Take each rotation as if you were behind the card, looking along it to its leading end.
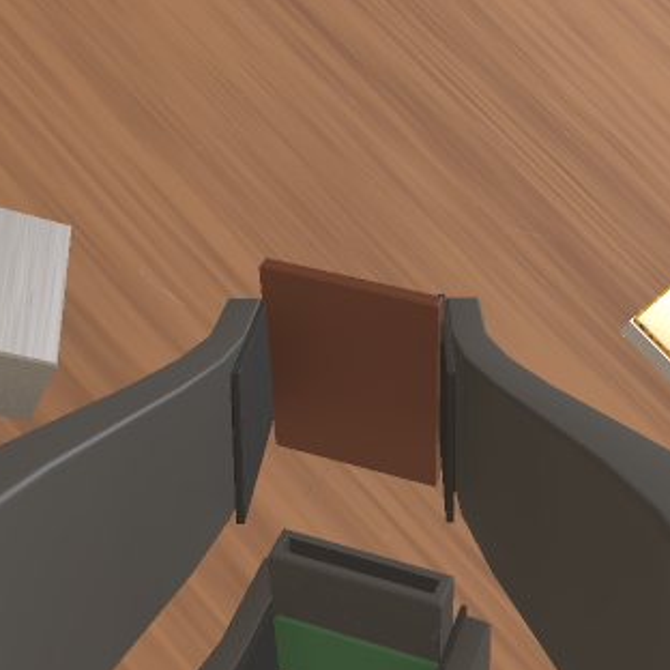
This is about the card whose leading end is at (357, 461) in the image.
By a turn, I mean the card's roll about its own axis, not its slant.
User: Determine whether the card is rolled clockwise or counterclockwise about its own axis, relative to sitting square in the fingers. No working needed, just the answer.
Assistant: clockwise
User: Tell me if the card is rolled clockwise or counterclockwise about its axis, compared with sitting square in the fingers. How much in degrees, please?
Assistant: clockwise, 20 degrees
